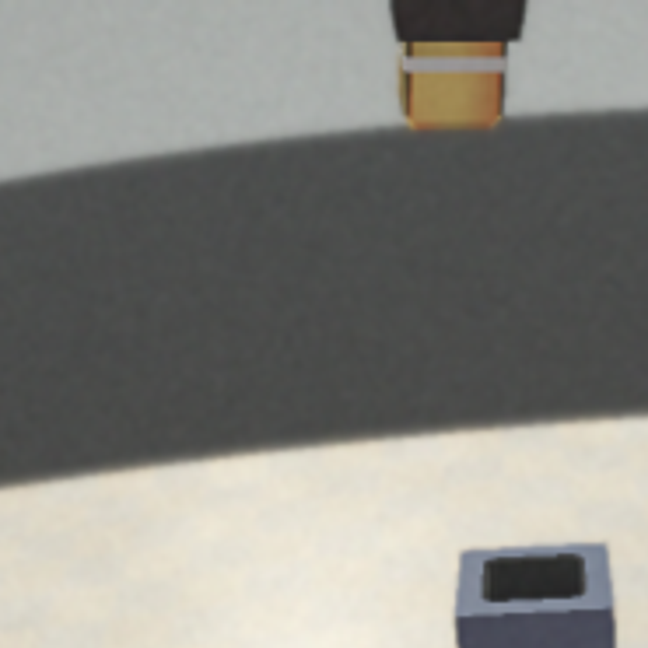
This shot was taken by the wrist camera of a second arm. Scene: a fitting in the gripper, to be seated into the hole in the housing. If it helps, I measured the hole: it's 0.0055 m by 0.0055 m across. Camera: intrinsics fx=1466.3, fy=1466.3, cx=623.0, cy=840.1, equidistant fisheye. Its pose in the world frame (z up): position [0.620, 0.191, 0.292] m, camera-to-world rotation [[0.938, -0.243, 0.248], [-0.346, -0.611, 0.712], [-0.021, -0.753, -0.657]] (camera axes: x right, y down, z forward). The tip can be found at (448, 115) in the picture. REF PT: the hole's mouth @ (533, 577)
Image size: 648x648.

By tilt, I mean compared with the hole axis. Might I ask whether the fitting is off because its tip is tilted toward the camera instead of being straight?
No
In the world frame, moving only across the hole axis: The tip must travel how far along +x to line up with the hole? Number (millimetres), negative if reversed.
2.7
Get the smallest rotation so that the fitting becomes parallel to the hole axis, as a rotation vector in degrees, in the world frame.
[-13, -2, 1]
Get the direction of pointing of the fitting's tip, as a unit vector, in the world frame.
[-0.07, 0.14, -0.99]
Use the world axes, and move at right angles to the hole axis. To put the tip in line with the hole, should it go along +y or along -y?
-y
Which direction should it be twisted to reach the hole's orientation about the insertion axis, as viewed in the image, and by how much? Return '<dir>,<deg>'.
clockwise,8
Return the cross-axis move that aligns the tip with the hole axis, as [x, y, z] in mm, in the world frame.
[2.7, -1.8, 0.1]
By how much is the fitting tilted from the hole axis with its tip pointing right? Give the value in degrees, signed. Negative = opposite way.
-6
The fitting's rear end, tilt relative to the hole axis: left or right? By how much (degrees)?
Right, 6°
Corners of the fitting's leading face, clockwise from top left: (403, 102), (485, 101), (495, 128), (409, 130)
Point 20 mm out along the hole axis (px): (515, 236)
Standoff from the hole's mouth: 26.6 mm
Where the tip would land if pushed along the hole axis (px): (480, 572)
